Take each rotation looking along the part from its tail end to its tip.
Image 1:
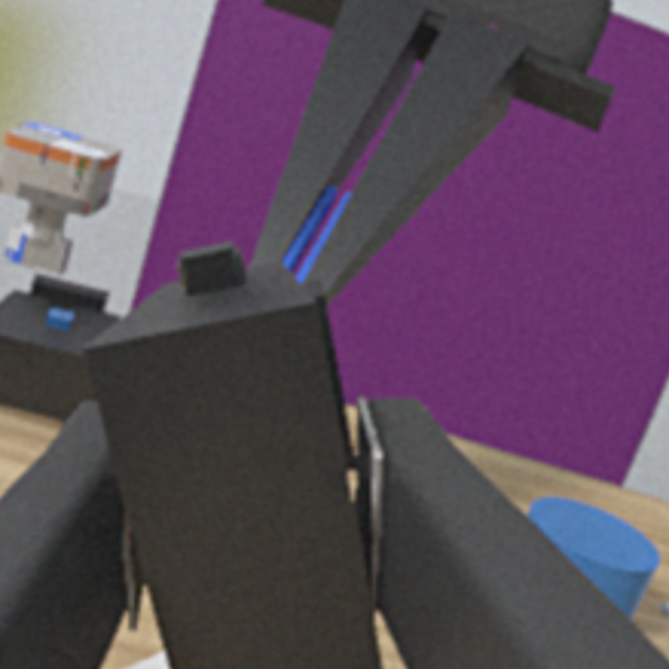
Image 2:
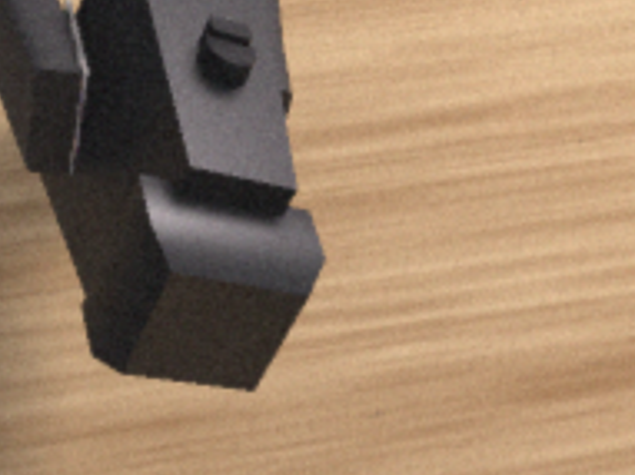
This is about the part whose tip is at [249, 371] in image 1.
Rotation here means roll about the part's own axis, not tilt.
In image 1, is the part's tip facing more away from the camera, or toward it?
away
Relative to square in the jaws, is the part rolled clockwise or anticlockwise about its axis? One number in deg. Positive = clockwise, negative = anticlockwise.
-11.0
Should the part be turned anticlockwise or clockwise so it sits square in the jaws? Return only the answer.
clockwise
